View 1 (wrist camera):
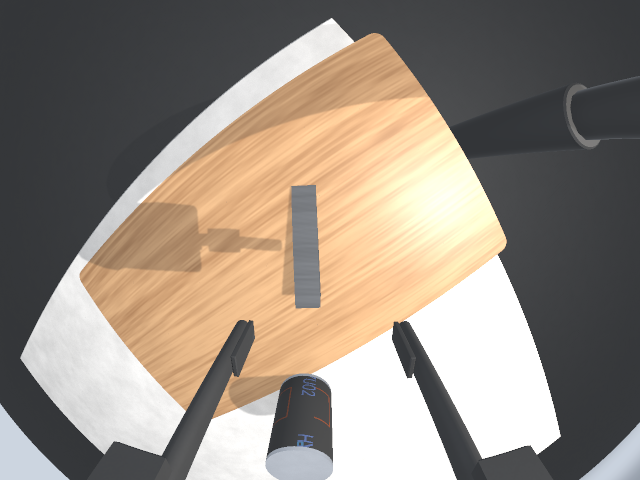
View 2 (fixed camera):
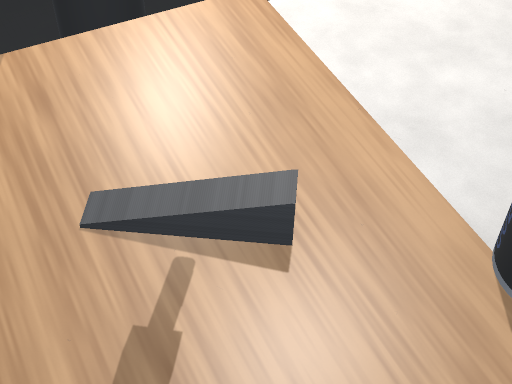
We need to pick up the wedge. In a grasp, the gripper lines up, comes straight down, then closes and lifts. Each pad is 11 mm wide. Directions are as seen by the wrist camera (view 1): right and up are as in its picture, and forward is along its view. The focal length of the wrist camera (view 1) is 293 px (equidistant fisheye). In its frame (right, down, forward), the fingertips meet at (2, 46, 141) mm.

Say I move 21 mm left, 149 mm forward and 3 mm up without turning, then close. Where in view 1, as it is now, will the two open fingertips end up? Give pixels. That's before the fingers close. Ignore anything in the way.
(266, 282) and (336, 283)

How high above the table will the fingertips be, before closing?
20 mm

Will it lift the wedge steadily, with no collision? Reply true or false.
true

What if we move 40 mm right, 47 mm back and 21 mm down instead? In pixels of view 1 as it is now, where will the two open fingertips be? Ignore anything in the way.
(337, 418) and (502, 398)

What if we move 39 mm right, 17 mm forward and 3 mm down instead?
(329, 327) and (447, 322)
